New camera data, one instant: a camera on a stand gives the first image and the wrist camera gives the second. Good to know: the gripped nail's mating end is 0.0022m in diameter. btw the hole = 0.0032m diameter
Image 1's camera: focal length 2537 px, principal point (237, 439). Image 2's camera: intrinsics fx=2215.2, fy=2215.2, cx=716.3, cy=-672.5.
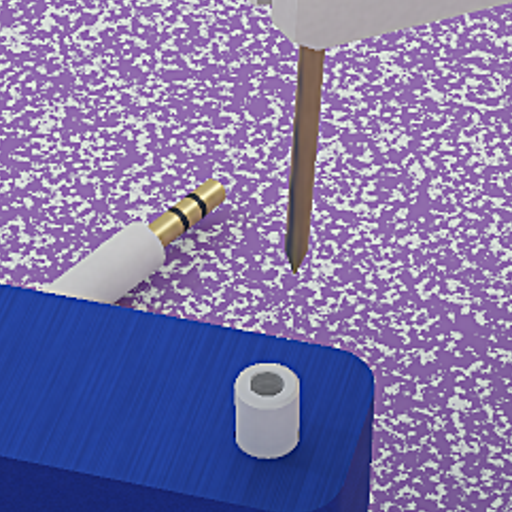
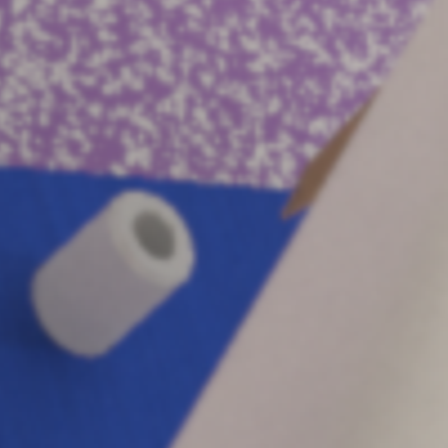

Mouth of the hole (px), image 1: (267, 383)
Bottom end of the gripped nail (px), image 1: (294, 273)
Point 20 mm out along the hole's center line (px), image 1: (268, 222)
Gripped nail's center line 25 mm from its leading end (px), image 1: (310, 68)
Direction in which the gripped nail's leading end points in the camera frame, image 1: [-0.04, 0.64, 0.77]
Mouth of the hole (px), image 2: (155, 234)
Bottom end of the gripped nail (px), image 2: (283, 216)
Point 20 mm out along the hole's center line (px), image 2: (392, 19)
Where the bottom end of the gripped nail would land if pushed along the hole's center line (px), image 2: (169, 318)
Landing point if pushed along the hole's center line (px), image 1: (293, 346)
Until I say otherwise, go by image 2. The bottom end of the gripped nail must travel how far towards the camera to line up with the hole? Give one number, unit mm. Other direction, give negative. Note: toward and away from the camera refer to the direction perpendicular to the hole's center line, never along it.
-3.6
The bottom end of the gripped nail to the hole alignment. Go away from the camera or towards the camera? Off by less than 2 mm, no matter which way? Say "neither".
Away
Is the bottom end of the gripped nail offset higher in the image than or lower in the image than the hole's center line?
Lower
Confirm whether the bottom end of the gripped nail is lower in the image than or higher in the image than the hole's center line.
Lower
